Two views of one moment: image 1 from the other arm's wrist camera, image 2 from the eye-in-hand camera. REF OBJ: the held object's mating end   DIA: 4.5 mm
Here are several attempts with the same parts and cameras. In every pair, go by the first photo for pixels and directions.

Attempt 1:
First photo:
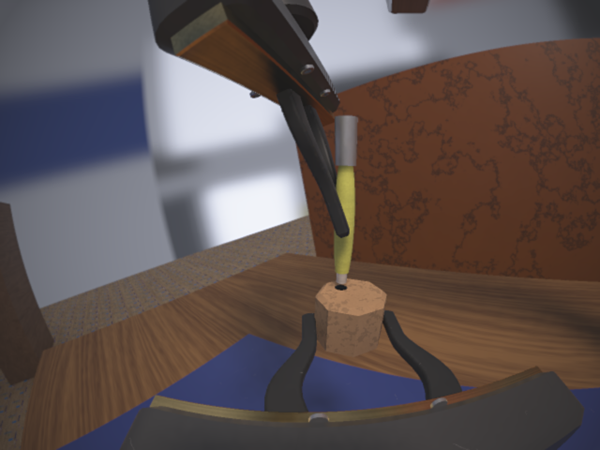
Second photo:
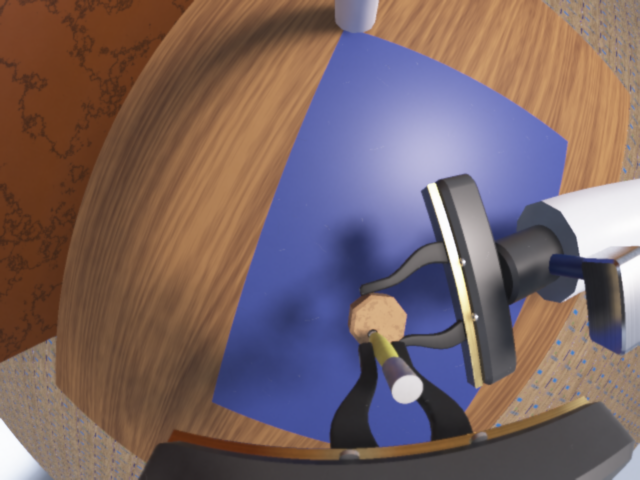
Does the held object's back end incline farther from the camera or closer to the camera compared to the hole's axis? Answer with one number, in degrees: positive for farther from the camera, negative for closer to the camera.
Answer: 0
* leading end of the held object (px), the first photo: [341, 281]
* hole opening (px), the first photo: [341, 287]
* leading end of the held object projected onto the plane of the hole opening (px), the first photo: [341, 287]

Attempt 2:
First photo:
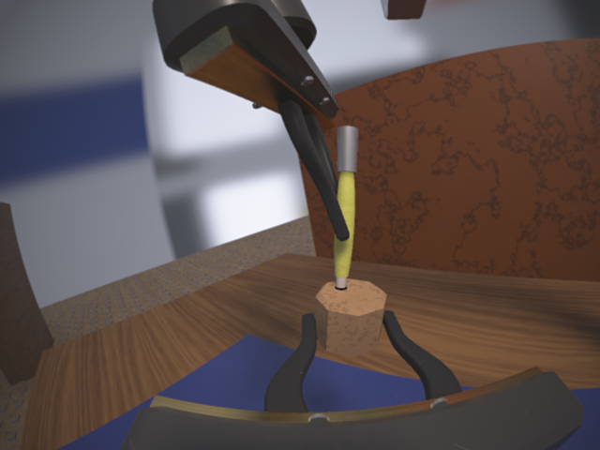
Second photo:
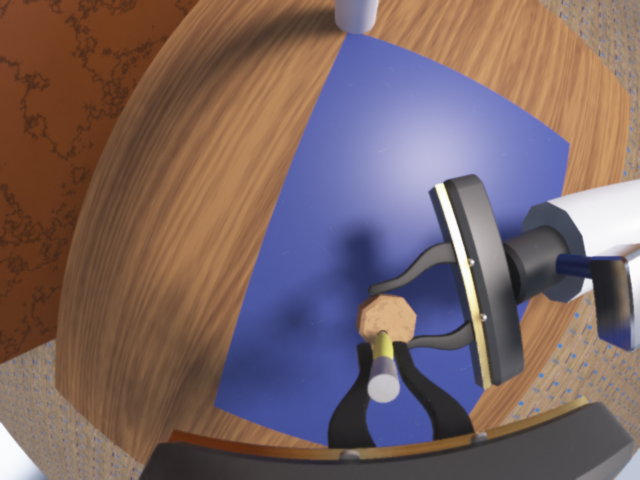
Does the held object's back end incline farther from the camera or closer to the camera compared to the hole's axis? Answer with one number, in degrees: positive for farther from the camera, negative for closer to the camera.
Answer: +10
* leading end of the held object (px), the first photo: [340, 286]
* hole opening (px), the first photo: [341, 287]
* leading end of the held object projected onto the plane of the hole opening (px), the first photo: [340, 287]
